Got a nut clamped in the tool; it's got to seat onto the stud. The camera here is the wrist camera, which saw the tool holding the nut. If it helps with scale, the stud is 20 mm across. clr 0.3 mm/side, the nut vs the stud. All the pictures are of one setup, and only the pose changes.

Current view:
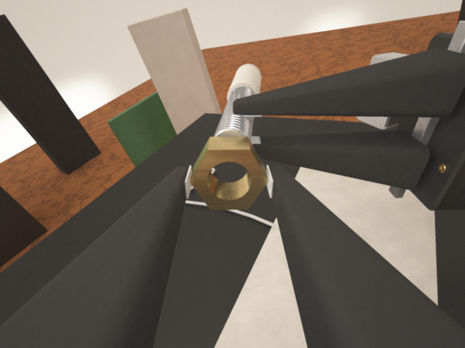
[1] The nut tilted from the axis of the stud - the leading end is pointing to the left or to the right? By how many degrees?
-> 5.8° left
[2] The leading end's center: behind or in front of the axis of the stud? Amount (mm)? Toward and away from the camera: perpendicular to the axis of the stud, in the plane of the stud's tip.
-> 10 mm behind
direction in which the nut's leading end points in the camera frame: [-0.01, -0.47, 0.88]

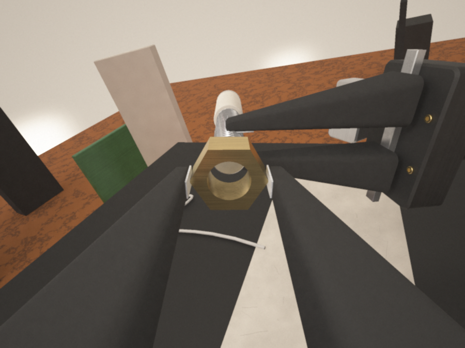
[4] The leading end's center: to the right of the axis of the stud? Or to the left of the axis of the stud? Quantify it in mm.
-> 0 mm
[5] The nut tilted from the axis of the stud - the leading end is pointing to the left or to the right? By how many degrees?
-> 0.0°
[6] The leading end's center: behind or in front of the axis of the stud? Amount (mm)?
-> 0 mm
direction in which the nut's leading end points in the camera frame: [-0.01, -0.47, 0.88]

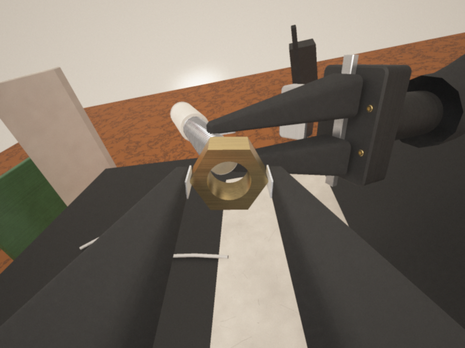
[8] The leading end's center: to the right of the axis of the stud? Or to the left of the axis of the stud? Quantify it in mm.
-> 0 mm
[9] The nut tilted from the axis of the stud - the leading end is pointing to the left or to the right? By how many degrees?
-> 18.2° right
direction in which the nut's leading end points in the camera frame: [-0.01, -0.47, 0.88]

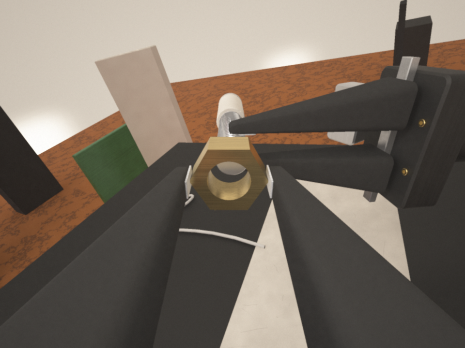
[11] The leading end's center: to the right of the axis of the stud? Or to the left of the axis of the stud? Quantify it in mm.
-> 2 mm left
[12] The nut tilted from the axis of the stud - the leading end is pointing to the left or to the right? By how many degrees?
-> 0.8° right
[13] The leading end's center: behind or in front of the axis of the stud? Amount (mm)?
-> 4 mm in front
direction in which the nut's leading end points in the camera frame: [0.00, -0.47, 0.89]

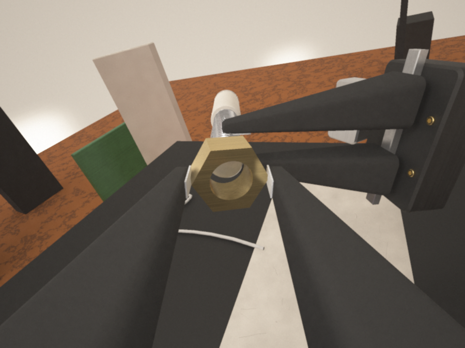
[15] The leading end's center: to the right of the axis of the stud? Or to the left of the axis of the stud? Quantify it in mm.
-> 0 mm
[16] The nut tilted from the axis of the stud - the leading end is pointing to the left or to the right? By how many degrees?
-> 11.2° left
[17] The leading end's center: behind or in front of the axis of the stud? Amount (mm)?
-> 0 mm
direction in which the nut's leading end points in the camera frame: [-0.21, -0.45, 0.87]
